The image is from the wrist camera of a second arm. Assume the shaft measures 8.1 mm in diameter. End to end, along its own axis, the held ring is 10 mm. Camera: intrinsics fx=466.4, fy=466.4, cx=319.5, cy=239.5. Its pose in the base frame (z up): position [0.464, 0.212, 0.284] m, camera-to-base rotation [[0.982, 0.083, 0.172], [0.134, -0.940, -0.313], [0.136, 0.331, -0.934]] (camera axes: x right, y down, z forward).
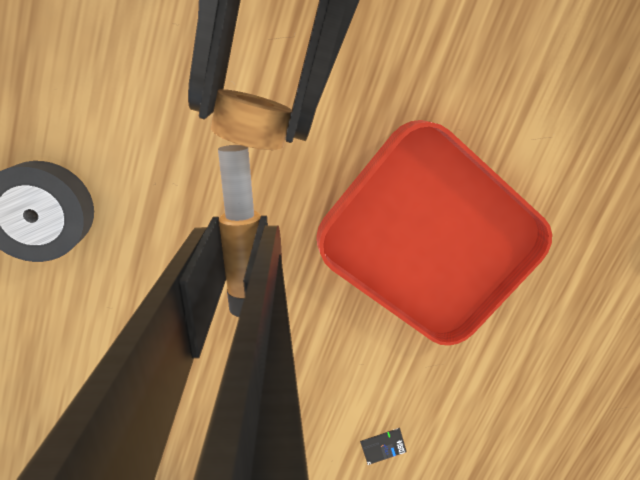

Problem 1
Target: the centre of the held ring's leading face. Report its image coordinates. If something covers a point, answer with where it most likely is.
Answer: (247, 138)
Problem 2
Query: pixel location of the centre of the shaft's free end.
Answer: (233, 148)
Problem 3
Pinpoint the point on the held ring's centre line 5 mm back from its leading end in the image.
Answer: (251, 119)
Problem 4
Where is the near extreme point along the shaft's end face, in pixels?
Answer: (233, 151)
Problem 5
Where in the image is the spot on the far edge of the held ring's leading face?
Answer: (246, 130)
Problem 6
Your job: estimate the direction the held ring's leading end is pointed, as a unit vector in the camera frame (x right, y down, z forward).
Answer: [-0.27, 0.89, 0.38]
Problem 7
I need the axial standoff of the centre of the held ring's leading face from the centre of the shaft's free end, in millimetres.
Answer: 2.9 mm
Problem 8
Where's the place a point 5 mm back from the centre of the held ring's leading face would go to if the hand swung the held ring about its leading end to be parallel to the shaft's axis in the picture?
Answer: (245, 118)
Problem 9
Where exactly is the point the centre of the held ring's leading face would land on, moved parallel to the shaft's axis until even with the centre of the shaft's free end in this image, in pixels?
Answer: (248, 148)
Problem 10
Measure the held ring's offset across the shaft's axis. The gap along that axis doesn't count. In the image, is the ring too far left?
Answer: No
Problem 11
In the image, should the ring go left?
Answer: Yes
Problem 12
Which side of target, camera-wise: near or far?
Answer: Near.
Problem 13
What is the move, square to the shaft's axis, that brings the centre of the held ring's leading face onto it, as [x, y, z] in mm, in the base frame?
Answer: [-4.0, -0.5, -2.0]
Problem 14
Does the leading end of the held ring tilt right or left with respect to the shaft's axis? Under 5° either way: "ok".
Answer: left
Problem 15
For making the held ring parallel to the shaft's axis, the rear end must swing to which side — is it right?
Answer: no
